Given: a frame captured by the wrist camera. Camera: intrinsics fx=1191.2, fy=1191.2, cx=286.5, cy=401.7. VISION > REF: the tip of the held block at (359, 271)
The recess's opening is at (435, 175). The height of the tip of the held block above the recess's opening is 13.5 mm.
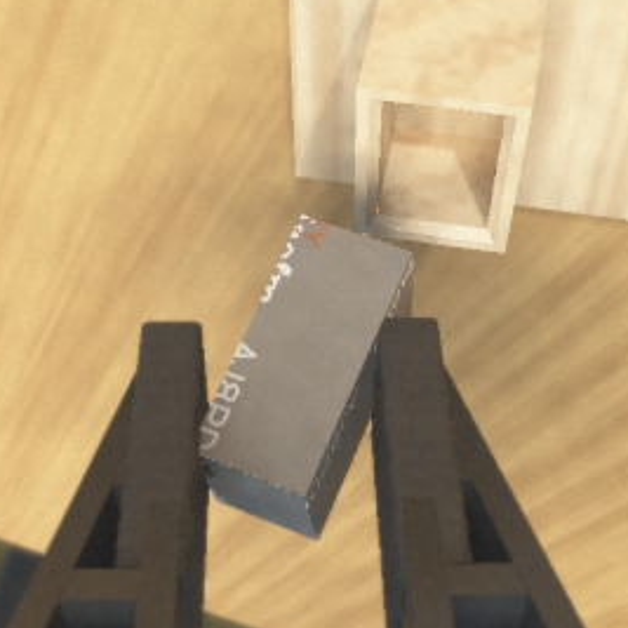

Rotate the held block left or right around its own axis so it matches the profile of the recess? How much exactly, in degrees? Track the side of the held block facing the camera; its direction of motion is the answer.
0°
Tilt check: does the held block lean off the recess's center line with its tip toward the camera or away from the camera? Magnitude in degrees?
toward, 13°
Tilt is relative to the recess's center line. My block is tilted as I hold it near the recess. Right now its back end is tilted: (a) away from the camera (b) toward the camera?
a
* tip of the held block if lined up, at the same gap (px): (417, 270)
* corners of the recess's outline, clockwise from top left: (380, 107), (504, 123), (485, 236), (375, 221)
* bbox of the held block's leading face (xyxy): [301, 214, 412, 322]
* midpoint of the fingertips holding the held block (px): (290, 381)
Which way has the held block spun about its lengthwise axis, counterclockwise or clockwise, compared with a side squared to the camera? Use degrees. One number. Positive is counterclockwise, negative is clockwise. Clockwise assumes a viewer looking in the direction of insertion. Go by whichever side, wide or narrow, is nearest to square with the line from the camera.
13
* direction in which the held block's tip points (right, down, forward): [0.40, -0.87, 0.29]
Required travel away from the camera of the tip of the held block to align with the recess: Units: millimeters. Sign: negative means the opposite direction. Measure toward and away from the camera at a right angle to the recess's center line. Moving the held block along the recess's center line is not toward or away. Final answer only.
-2
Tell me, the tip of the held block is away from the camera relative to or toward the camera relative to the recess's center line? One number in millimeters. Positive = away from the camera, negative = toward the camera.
2
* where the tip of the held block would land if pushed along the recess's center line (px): (380, 177)
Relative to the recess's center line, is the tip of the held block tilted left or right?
right
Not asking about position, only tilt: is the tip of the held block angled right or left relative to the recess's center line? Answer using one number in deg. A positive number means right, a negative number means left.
11
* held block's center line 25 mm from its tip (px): (264, 482)
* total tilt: 17°
